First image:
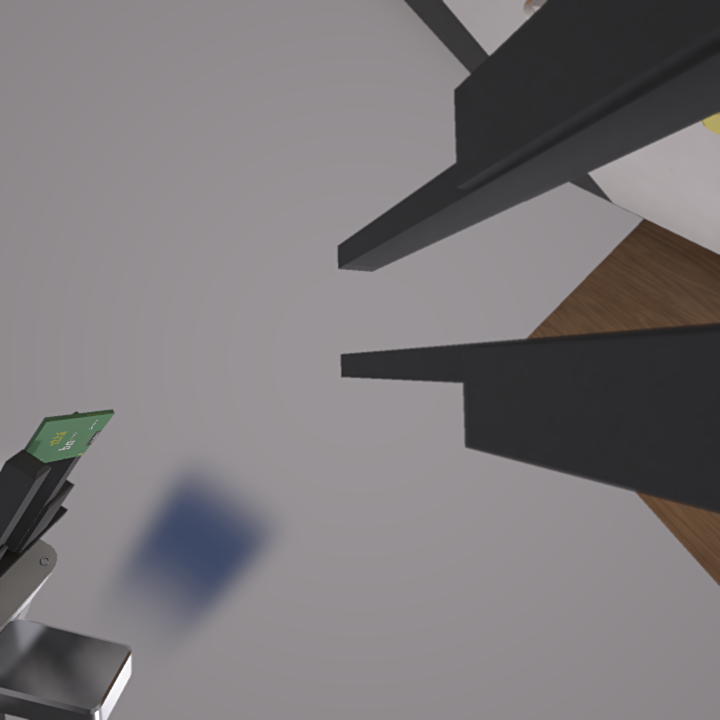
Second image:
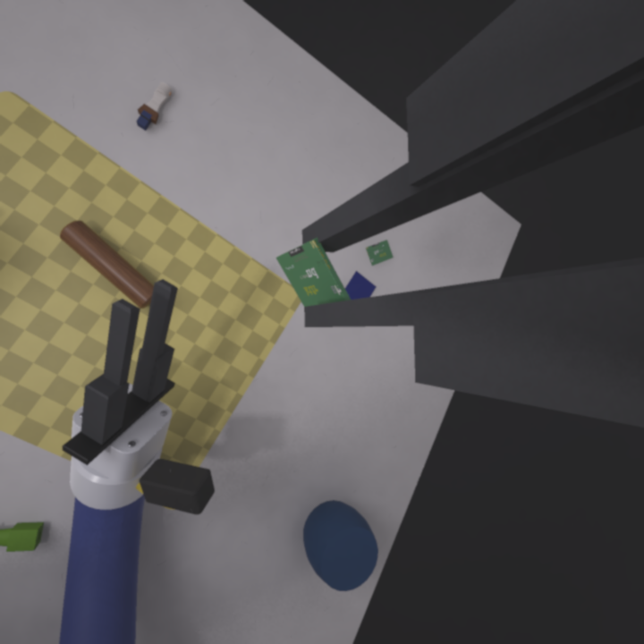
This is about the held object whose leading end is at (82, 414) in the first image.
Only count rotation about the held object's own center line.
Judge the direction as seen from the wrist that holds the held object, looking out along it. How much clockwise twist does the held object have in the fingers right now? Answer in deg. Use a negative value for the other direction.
-31
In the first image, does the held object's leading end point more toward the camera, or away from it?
toward
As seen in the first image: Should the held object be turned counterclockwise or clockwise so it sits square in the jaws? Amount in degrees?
counterclockwise, 31°
